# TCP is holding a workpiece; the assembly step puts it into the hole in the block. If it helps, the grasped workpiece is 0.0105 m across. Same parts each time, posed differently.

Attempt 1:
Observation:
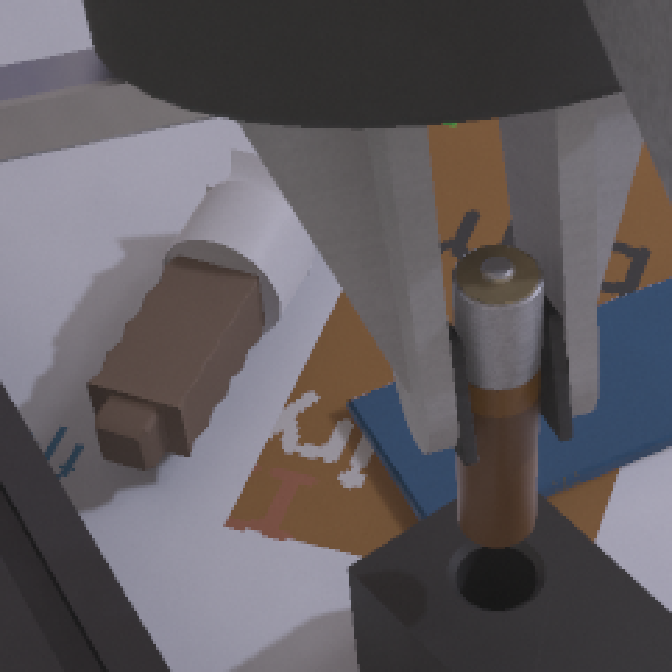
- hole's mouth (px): [496, 572]

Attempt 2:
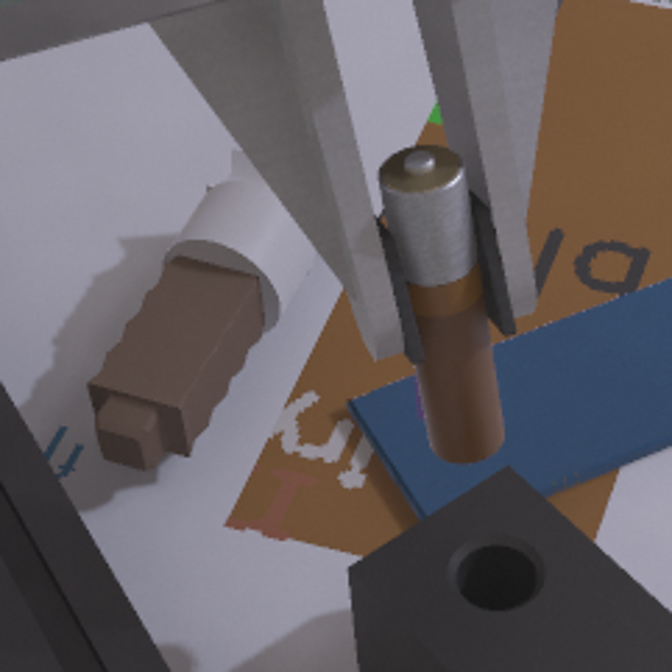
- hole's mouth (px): [496, 572]

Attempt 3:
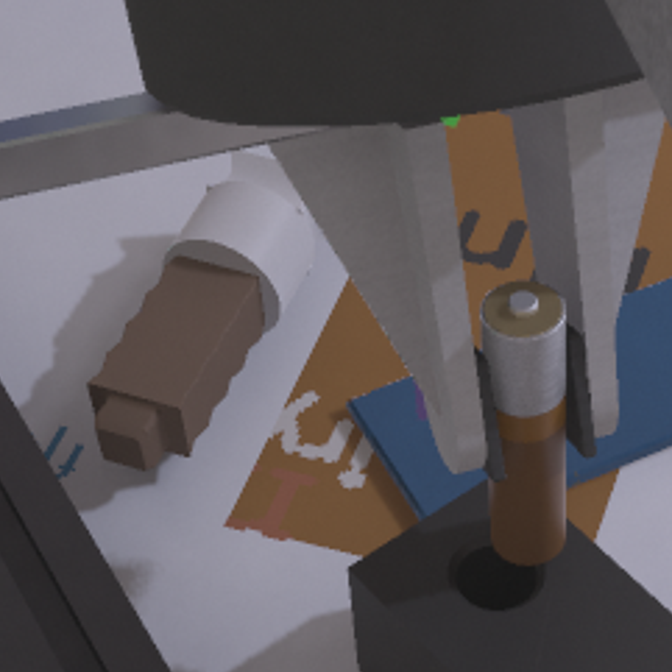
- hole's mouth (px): [496, 572]
